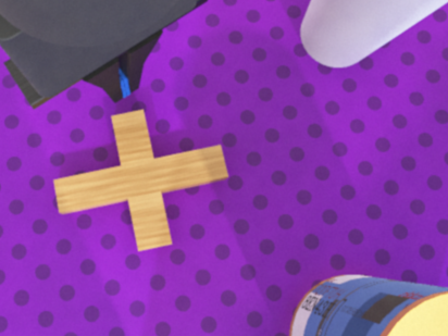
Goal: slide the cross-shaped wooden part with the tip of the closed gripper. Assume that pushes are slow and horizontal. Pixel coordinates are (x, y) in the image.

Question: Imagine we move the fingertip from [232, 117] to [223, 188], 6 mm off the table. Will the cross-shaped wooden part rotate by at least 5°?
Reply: Yes
